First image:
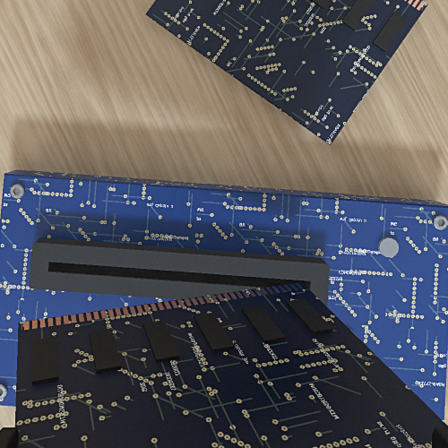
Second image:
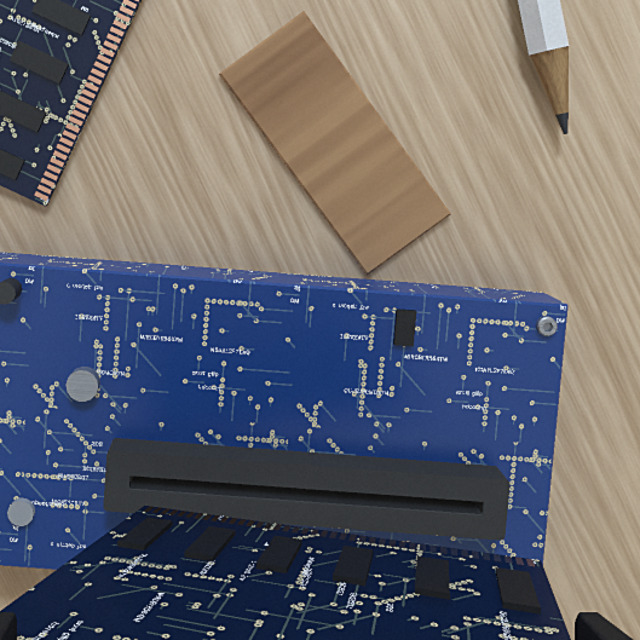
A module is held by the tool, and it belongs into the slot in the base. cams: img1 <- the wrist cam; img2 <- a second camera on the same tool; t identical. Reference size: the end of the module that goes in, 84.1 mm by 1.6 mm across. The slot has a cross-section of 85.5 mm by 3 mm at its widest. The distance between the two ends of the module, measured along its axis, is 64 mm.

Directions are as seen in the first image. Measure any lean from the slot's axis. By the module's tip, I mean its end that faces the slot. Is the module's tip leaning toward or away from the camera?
It's leaning toward the camera.
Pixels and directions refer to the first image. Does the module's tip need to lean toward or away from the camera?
It needs to lean away from the camera.
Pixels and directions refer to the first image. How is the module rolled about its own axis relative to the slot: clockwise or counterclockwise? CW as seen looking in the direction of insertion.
counterclockwise
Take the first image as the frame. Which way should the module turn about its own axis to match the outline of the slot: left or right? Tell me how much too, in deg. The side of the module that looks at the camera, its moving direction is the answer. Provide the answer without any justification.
right, 4.2 deg
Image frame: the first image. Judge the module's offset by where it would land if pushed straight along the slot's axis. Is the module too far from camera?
Yes
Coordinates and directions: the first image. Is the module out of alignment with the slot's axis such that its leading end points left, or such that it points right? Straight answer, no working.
left
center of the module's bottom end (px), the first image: (172, 302)
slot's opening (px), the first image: (179, 276)
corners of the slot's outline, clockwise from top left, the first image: (50, 262), (308, 281), (308, 290), (50, 271)
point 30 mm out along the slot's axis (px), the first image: (179, 311)
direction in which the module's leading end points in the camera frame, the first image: [-0.29, -0.17, 0.94]
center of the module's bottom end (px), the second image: (325, 534)
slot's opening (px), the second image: (306, 495)
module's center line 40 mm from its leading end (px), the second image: (285, 622)
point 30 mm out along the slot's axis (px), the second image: (322, 576)
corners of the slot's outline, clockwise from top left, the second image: (132, 476), (480, 502), (479, 514), (131, 488)
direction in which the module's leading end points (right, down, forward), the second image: [0.29, 0.17, 0.94]
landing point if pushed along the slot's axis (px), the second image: (315, 488)
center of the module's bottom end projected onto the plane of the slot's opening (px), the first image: (172, 281)
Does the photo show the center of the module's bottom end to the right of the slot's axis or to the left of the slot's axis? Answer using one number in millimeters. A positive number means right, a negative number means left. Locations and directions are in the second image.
2.5
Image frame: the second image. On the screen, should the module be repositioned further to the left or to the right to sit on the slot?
It should be repositioned further to the left.
